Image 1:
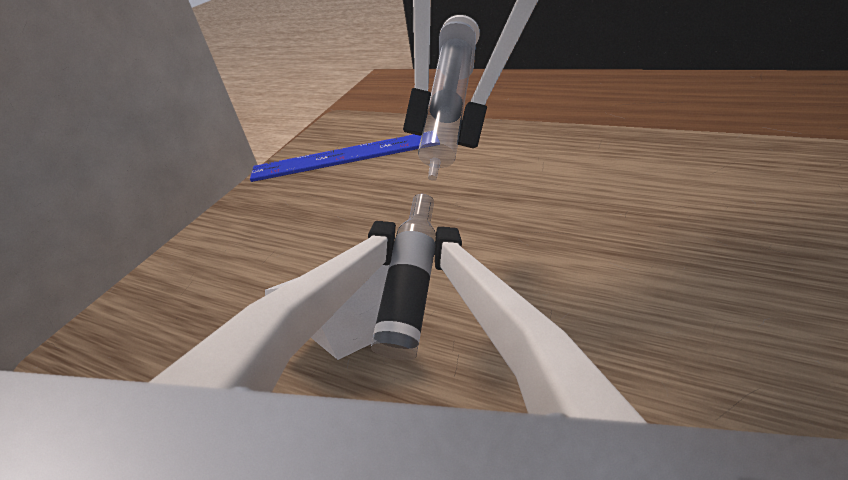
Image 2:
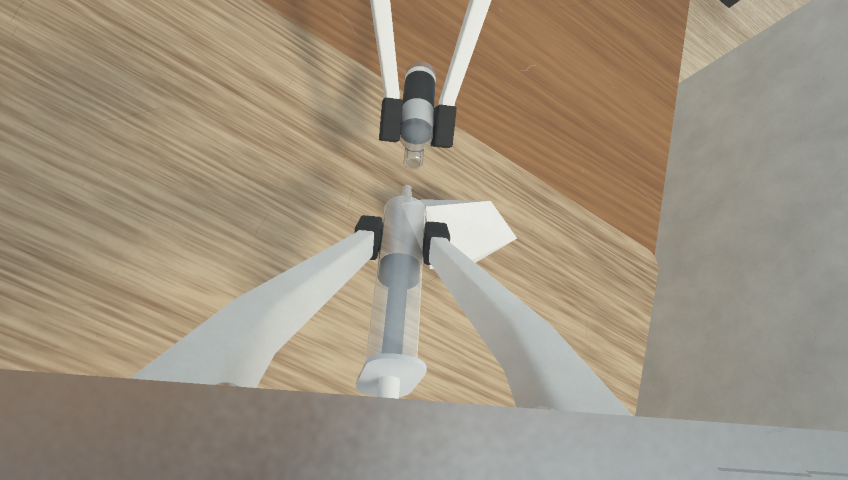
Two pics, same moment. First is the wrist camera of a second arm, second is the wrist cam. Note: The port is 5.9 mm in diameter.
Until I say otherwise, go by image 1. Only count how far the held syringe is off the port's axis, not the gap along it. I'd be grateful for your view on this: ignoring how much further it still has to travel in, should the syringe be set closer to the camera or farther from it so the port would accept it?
closer
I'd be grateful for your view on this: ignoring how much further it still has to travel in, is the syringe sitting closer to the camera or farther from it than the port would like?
farther
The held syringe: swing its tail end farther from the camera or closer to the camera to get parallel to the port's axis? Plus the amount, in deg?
Farther, 2°
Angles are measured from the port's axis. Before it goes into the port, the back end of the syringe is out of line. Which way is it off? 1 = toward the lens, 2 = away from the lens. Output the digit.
1
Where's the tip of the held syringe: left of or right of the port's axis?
Right
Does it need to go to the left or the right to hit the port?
left
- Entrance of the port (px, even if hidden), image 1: [423, 199]
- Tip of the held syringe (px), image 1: [432, 177]
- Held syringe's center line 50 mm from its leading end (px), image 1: [448, 94]
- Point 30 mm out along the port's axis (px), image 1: [434, 145]
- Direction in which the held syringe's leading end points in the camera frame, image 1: [-0.16, 0.85, -0.50]
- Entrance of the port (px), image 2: [413, 163]
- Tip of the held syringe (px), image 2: [407, 187]
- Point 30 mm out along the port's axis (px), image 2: [408, 218]
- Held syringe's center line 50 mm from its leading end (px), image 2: [397, 291]
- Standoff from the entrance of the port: 13 mm
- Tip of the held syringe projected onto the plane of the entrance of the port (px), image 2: [409, 165]
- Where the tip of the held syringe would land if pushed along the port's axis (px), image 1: [427, 202]
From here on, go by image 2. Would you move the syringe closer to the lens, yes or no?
Yes
